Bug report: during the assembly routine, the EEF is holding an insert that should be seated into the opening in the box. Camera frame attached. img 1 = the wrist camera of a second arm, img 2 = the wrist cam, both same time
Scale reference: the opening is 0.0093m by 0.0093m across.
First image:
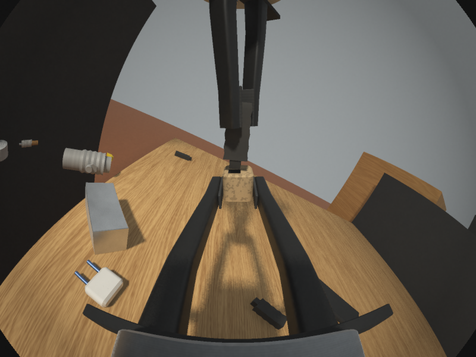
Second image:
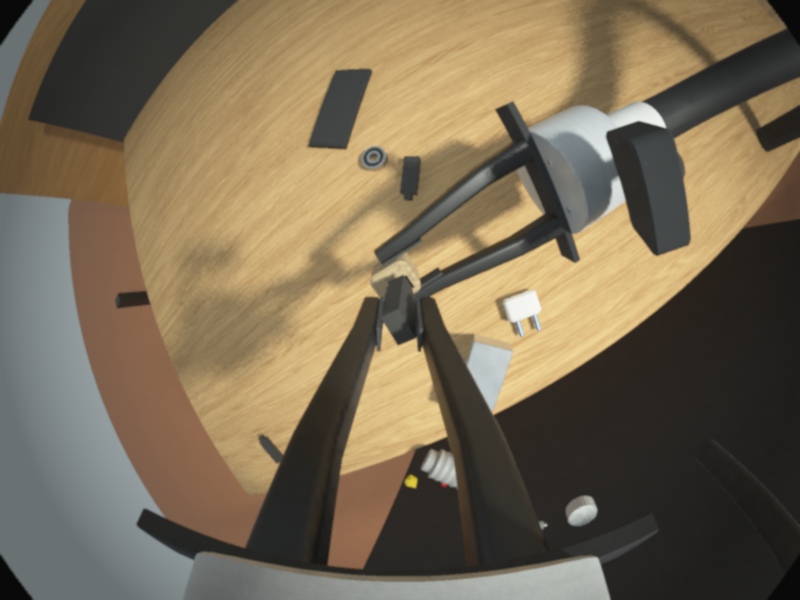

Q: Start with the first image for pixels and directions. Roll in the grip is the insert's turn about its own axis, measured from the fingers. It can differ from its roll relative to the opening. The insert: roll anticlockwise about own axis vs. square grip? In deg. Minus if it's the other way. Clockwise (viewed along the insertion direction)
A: 28
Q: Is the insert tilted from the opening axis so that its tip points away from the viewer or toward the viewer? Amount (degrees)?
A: toward, 1°
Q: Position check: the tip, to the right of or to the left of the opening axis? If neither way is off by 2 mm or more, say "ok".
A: ok
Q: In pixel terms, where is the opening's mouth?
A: (234, 171)
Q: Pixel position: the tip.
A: (234, 167)
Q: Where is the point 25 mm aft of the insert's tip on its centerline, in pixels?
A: (237, 135)
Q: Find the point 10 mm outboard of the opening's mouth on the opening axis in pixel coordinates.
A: (234, 159)
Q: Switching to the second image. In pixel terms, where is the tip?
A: (403, 286)
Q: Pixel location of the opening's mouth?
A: (404, 284)
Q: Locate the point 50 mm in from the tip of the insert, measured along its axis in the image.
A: (398, 327)
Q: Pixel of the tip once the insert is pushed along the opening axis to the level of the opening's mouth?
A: (403, 284)
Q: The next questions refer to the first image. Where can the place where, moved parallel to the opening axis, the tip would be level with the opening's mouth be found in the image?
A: (235, 171)
